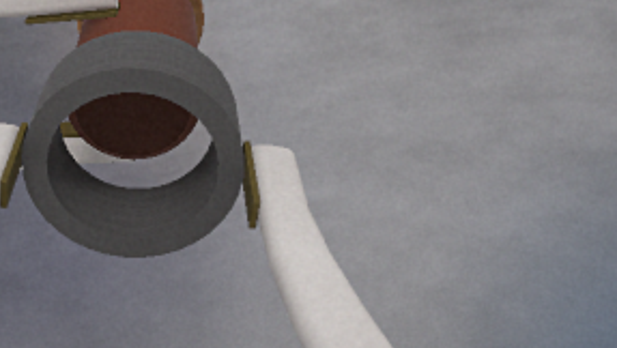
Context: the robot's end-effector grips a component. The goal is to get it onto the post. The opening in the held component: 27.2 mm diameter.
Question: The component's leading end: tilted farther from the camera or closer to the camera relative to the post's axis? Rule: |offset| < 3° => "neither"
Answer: neither
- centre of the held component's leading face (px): (137, 123)
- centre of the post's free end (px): (132, 106)
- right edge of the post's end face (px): (190, 111)
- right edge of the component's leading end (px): (236, 130)
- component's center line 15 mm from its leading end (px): (132, 166)
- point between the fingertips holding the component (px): (134, 145)
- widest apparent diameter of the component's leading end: 200 px
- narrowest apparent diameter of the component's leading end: 175 px
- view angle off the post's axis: 28.4°
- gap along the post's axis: 4 mm
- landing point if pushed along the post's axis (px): (137, 111)
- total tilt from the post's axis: 1.9°
